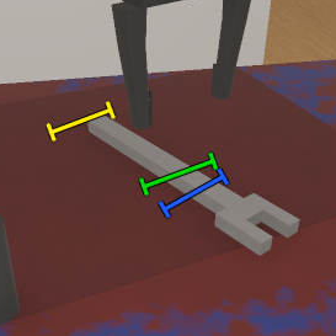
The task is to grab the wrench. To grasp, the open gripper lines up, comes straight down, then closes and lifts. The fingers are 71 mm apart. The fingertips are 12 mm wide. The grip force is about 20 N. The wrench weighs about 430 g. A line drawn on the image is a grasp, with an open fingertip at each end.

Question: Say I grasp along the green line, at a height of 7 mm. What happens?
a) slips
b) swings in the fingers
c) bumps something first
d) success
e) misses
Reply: d
